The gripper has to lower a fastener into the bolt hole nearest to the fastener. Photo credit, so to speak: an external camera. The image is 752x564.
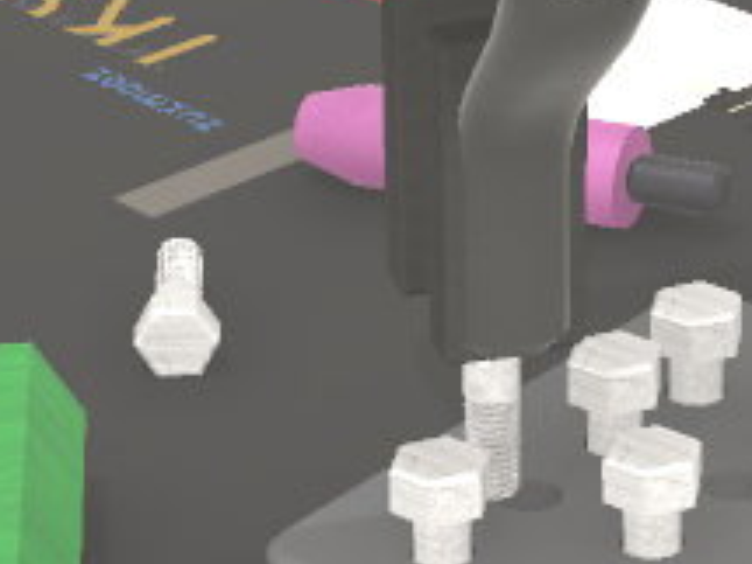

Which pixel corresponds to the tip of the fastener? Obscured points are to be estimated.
(492, 486)
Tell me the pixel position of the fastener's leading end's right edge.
(519, 486)
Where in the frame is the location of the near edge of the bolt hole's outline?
(531, 511)
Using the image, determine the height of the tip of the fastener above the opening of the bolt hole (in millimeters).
0
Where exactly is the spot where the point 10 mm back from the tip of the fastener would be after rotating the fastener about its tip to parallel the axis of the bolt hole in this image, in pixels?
(489, 386)
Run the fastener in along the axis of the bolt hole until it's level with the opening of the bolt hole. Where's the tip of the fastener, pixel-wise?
(492, 488)
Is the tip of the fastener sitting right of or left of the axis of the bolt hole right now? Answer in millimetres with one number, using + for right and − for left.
-3
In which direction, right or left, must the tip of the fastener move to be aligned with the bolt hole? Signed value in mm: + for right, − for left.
+3
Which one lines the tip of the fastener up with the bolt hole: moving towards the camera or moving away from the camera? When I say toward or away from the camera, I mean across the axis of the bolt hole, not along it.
Towards
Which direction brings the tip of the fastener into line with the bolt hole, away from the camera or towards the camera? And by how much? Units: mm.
1 mm towards
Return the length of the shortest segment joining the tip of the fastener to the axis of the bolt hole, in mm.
4
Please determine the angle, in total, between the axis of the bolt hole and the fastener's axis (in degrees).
2
